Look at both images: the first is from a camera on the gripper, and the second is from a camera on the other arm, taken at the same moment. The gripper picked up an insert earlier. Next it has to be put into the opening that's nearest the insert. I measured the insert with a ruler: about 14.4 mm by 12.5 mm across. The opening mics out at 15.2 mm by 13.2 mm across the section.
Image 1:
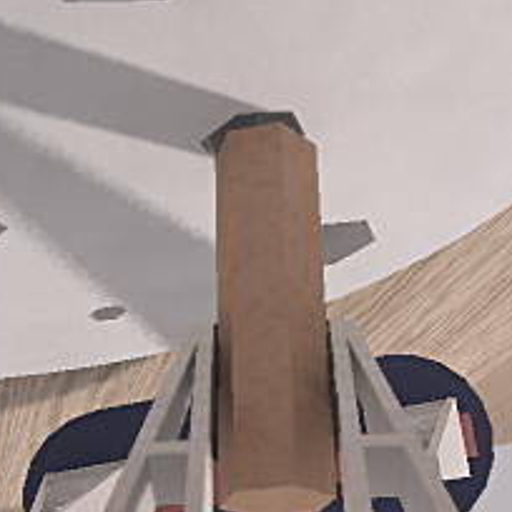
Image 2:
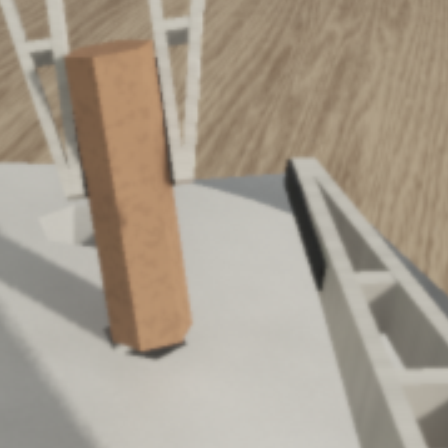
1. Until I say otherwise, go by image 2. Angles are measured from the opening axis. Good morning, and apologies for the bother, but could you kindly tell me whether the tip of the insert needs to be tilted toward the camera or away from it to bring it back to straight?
Away

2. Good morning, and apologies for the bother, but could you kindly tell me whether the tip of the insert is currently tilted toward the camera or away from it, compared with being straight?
Toward

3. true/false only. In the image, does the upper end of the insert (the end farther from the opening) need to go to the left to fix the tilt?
false

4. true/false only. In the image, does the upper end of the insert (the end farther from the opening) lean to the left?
true

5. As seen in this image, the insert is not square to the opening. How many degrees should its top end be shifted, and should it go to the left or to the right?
11.5 degrees, to the right

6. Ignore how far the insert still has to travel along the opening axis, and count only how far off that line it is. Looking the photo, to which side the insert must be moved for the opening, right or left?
Left

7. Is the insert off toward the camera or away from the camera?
toward the camera

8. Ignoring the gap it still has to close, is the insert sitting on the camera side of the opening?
Yes
